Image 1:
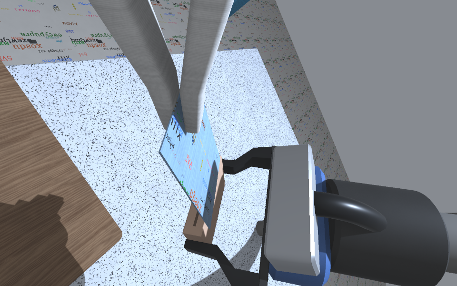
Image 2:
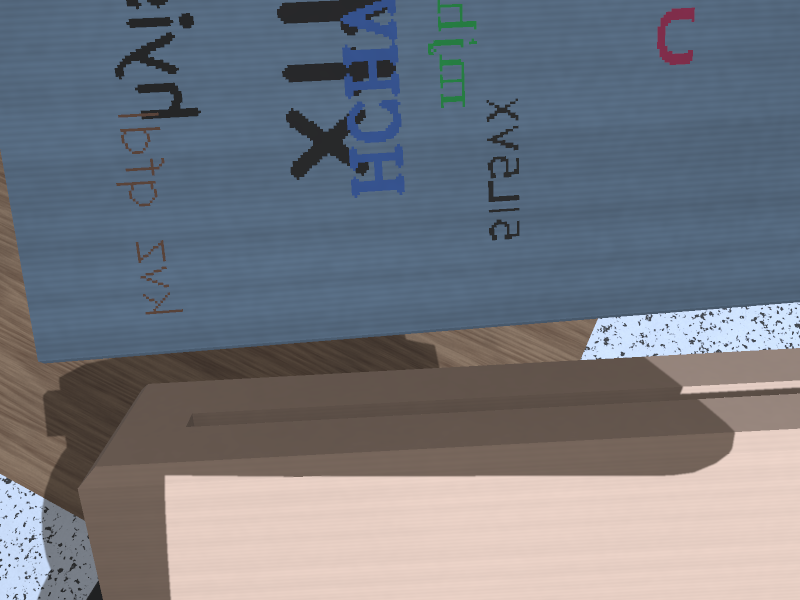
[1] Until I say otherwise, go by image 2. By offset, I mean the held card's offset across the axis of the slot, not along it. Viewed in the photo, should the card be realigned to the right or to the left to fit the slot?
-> Right
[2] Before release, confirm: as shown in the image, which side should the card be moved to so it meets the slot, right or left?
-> Right
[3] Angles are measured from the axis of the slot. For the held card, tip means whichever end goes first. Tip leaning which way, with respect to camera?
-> Toward the camera.
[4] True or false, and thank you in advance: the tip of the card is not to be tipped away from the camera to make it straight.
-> False
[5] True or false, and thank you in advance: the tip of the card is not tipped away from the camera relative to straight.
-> True
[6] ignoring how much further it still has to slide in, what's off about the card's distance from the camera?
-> it's too close
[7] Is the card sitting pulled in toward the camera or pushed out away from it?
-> Pulled in toward the camera, 11 mm.
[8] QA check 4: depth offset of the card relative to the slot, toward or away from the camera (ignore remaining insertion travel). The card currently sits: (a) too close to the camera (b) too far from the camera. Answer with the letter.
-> a
